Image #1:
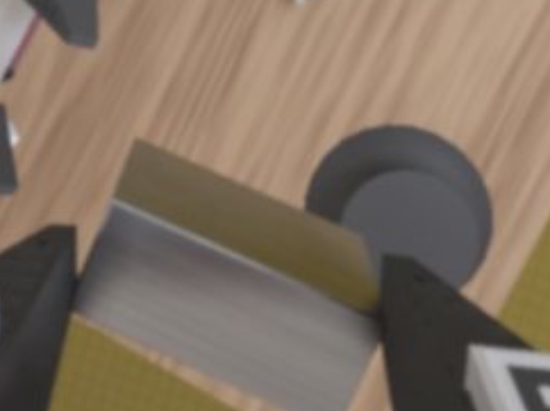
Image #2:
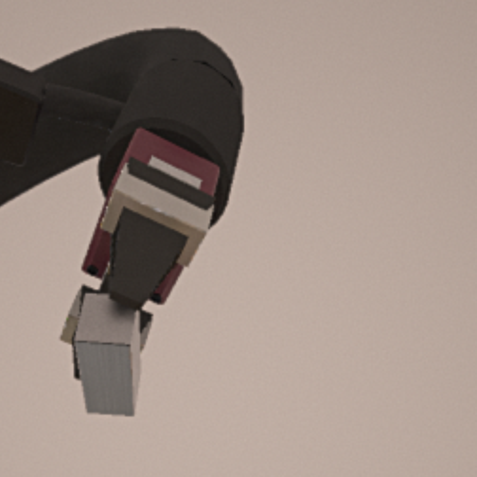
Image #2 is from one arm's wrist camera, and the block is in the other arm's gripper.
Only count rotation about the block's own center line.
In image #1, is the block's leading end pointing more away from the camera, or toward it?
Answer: away
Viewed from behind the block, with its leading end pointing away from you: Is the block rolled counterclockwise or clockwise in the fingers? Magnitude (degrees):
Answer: clockwise, 20°
